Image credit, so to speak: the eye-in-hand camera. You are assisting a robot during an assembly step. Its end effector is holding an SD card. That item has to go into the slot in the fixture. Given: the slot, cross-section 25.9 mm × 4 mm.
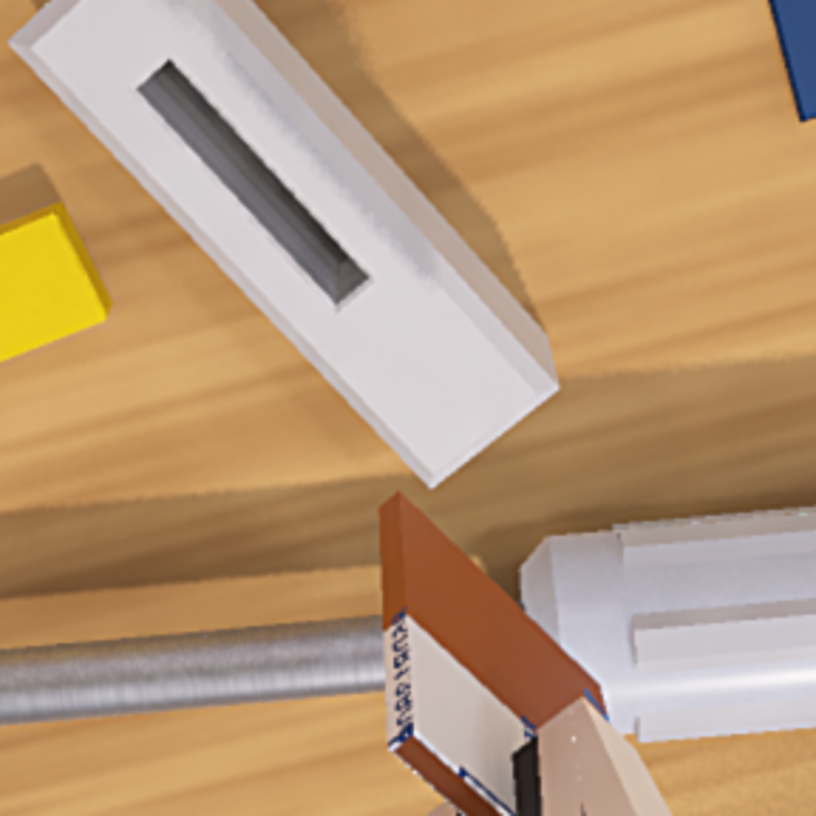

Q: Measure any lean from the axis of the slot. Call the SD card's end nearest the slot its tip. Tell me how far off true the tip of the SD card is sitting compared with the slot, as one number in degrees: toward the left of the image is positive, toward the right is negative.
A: 2°
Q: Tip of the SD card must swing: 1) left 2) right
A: 2
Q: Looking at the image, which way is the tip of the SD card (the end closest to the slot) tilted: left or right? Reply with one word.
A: left
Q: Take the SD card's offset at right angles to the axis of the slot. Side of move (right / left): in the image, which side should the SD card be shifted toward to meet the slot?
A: Left
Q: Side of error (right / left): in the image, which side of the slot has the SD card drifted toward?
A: Right
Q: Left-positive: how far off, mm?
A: -21 mm
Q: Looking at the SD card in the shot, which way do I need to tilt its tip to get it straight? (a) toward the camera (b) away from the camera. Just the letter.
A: b
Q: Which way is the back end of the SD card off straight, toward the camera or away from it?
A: Away from the camera, by 2°.
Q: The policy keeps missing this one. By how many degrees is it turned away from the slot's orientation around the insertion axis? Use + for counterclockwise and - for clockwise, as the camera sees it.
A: 2°
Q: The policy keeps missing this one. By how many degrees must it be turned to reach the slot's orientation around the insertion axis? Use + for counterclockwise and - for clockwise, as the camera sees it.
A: -2°
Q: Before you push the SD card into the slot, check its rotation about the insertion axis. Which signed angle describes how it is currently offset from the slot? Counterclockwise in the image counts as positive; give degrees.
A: +2°
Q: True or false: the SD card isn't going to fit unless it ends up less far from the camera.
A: True
